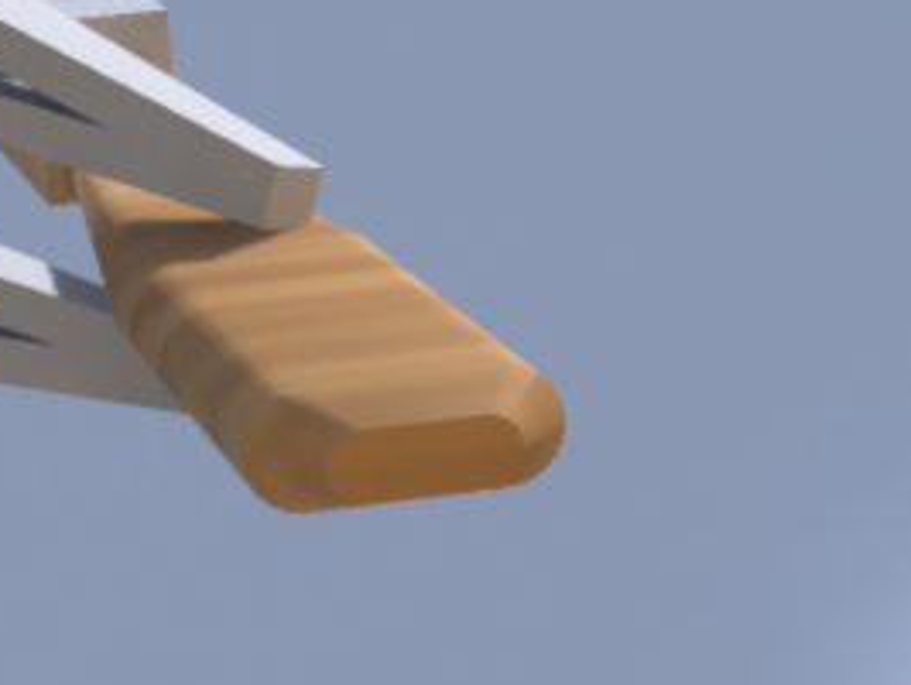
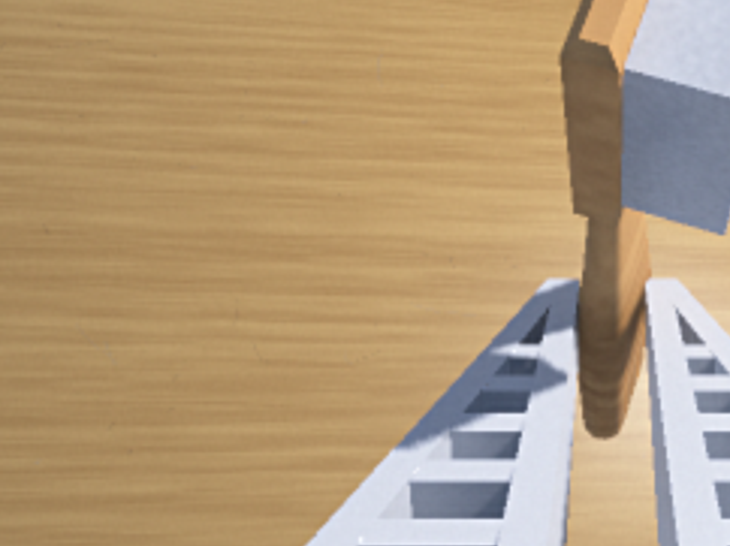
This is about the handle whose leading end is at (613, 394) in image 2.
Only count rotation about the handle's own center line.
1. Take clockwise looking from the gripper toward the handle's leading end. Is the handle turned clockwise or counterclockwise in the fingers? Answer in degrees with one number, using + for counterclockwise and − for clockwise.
-18

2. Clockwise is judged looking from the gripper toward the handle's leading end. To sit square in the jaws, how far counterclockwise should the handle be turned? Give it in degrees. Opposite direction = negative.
18

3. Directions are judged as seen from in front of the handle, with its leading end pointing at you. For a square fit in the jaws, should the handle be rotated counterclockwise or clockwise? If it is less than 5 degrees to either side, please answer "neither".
Clockwise

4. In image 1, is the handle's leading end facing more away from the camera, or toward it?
Toward
